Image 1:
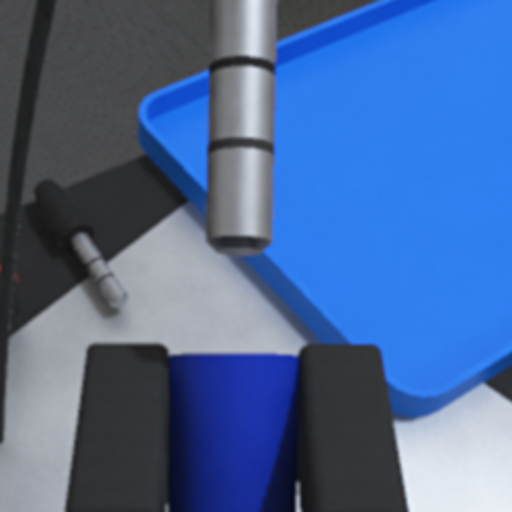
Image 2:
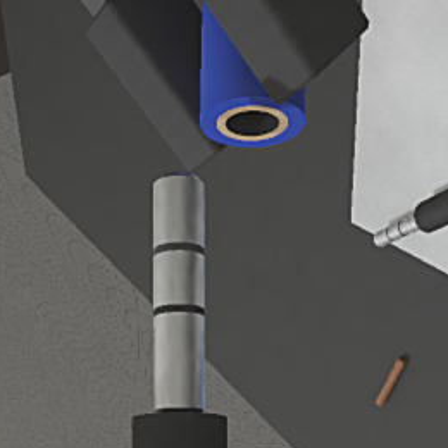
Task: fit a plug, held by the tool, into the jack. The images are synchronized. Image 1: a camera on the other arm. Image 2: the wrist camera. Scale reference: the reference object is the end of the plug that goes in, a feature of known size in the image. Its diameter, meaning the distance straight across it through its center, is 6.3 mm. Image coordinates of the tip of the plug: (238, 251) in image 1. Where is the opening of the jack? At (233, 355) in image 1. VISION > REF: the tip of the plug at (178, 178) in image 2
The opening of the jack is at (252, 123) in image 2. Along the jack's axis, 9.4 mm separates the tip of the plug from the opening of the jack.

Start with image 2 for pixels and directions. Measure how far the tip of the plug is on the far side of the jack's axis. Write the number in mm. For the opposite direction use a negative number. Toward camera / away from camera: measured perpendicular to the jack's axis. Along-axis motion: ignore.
-5.0
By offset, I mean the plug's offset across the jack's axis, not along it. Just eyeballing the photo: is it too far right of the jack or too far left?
It's too far left.
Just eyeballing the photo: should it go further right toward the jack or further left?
It should go further right.
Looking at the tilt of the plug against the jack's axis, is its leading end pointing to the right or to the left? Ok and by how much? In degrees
left, 1 deg
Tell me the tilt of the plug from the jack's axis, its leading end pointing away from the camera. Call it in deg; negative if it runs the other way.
-2
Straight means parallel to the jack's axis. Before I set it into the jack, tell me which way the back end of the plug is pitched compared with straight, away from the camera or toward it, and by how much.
Away from the camera by 2°
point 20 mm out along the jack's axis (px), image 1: (234, 165)
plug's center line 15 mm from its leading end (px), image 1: (241, 94)
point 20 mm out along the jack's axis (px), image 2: (249, 275)
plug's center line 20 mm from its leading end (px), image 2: (179, 338)
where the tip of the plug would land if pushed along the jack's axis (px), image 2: (180, 104)
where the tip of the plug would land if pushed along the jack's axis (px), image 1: (238, 350)
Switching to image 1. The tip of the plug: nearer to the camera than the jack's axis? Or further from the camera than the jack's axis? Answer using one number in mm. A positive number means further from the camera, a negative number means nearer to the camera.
-10.5
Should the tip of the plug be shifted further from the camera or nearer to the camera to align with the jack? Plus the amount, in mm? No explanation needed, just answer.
further, 10.5 mm
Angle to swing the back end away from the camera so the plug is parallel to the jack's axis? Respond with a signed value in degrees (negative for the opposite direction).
-2
